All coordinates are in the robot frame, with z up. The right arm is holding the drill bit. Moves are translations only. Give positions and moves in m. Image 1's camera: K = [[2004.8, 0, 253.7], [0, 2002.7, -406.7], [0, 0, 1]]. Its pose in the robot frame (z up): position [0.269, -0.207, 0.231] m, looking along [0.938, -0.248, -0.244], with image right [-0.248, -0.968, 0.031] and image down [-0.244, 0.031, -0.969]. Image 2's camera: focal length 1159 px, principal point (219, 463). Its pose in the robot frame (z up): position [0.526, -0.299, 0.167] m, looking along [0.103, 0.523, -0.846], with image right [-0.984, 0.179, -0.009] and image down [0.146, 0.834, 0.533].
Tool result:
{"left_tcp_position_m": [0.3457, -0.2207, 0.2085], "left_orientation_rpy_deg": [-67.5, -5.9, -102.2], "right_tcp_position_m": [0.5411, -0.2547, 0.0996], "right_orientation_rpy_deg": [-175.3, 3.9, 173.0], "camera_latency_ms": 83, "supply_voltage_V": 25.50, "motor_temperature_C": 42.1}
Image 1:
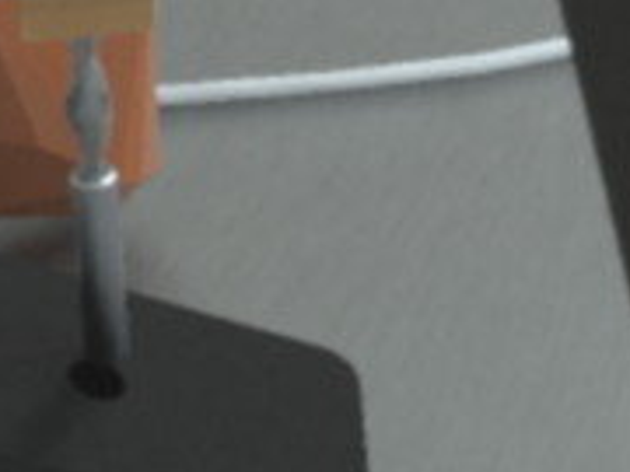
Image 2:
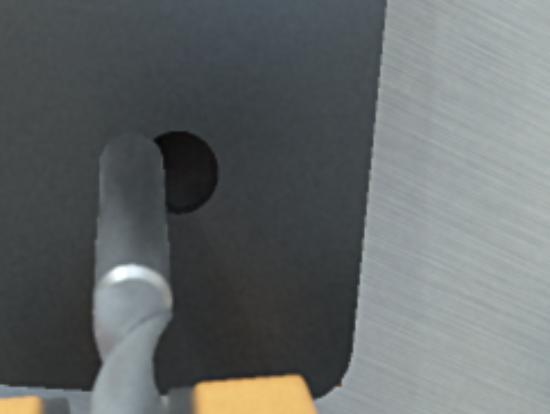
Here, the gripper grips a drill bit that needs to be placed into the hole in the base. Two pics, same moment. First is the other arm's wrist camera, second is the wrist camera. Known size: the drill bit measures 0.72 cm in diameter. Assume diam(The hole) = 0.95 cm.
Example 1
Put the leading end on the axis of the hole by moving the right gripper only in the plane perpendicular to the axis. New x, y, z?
[0.5361, -0.2524, 0.0999]
